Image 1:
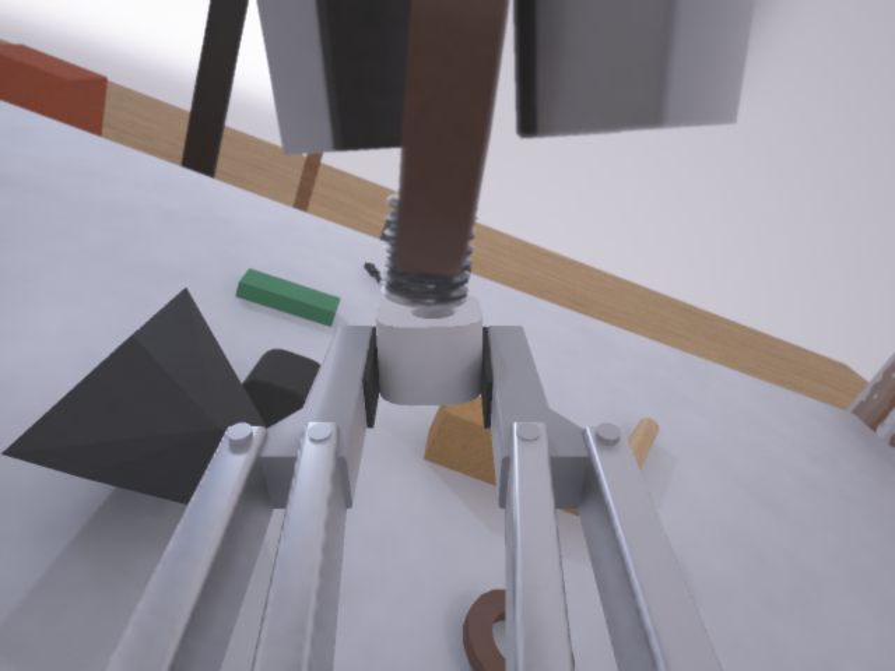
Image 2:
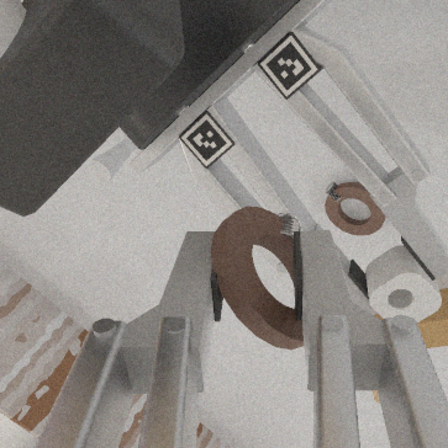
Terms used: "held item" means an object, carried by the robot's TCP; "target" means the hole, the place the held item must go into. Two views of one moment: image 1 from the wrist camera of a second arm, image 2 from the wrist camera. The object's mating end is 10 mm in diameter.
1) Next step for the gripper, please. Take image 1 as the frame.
Swing the object's rear end 7° to the left, pivoting on its tip. Shift the object 1.4 mm to the right and 68.8 mm further from the camera. Then push it straight in.
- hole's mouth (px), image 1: (433, 310)
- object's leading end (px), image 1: (423, 296)
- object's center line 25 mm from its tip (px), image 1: (448, 48)
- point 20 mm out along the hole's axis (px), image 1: (432, 228)
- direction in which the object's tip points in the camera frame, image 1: [-0.11, 0.93, 0.35]
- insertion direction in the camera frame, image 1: [0.01, 0.93, 0.37]
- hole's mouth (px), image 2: (400, 299)
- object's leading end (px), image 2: (286, 224)
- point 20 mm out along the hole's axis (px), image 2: (407, 333)
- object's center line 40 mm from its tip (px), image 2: (266, 315)
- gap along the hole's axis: 25.5 mm
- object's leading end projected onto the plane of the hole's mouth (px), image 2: (289, 188)
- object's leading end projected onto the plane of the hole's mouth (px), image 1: (428, 485)

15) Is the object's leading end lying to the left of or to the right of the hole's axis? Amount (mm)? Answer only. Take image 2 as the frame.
left, 38.5 mm

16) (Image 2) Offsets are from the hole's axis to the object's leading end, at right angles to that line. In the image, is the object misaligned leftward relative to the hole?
Yes
